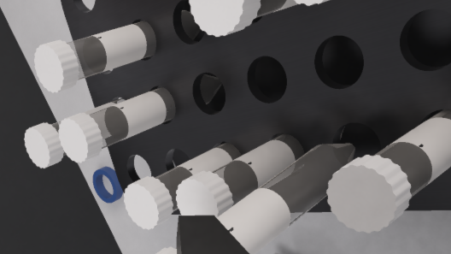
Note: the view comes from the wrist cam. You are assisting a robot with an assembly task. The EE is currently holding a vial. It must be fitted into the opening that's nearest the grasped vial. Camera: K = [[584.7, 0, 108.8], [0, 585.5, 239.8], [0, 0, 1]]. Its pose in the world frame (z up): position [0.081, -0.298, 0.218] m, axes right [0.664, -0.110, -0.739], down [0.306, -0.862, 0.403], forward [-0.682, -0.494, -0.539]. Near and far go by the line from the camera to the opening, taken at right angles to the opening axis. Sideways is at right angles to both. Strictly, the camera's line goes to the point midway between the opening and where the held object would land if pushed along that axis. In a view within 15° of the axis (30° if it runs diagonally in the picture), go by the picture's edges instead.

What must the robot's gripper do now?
Tilt the vial's tail end 4° toward the top of the picture and 5° toward the viewer, pivoting on its tip. Then slide it straight in.

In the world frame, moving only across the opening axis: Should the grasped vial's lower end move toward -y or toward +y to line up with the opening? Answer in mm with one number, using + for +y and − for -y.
-0.5

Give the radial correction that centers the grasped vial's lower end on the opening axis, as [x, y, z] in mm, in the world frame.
[0.6, -0.5, 0.0]

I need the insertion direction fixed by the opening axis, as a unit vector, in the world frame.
[0.00, 0.00, -1.00]

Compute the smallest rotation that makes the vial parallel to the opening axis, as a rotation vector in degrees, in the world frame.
[-6, 1, 0]
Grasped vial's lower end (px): [349, 148]
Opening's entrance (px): [356, 147]
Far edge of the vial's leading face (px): [346, 150]
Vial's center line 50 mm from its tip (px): [255, 221]
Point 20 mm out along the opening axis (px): [322, 168]
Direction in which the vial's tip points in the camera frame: [0.73, -0.49, 0.48]
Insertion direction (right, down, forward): [0.74, -0.40, 0.54]
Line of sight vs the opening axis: 33°
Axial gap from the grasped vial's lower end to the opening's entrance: 2.9 mm
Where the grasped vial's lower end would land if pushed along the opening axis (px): [354, 145]
